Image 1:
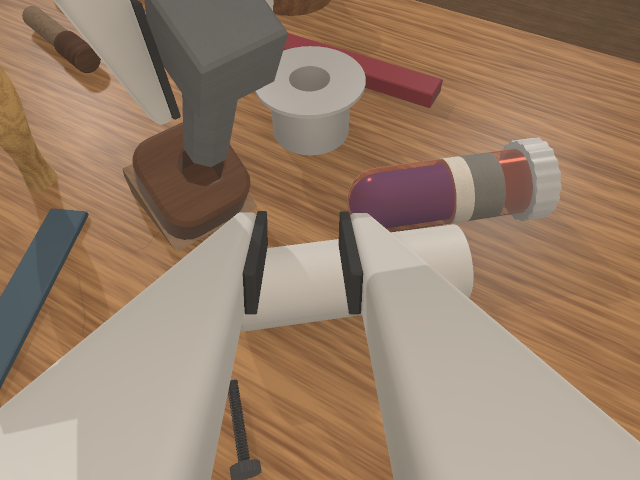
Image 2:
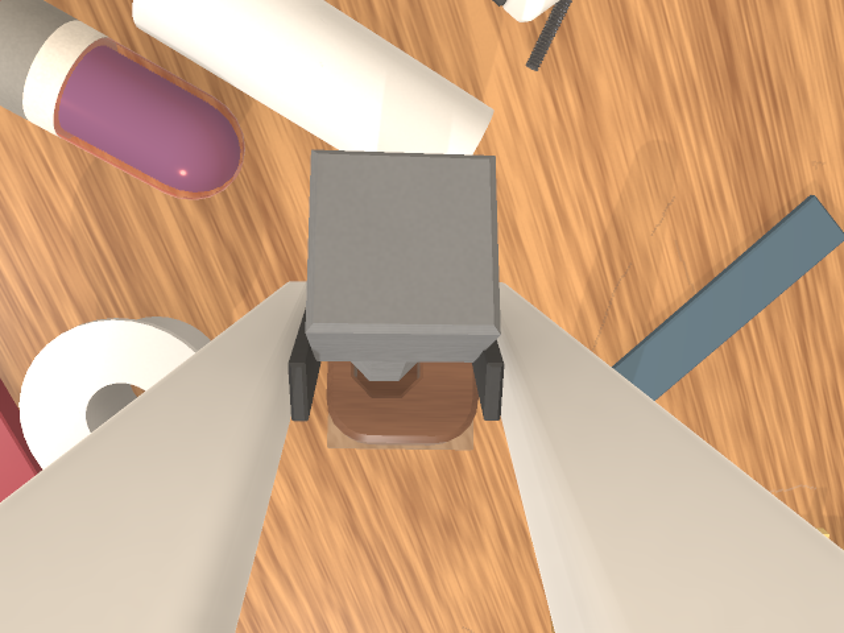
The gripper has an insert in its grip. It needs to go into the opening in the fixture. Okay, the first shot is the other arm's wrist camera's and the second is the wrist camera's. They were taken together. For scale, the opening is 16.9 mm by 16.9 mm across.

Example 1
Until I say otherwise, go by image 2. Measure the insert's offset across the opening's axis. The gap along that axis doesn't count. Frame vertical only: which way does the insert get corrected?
Toward the bottom
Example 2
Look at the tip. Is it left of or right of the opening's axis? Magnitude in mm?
left, 0.7 mm
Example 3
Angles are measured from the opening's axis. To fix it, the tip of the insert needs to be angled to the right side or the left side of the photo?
It needs to be angled to the right side.
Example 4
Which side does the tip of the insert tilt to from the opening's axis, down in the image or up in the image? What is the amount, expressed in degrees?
down, 0.7°
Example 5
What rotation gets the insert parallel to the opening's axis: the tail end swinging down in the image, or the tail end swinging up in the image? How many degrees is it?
down, 0.7°
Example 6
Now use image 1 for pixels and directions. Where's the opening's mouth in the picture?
(201, 164)
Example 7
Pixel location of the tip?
(207, 145)
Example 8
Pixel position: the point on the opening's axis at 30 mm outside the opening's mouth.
(205, 130)
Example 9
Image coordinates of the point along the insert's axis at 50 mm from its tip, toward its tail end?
(212, 73)
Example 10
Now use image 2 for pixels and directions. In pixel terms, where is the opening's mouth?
(387, 361)
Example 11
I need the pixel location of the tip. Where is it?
(384, 347)
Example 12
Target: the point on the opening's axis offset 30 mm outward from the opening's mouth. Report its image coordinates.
(387, 341)
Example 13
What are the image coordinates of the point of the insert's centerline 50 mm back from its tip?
(394, 292)
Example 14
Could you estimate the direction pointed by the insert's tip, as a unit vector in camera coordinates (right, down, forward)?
[-0.08, 0.22, 0.97]
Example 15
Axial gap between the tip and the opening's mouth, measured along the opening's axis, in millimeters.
18.2 mm
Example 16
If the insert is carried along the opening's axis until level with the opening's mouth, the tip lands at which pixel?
(384, 358)
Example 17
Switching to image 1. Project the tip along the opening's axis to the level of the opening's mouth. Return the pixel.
(204, 165)
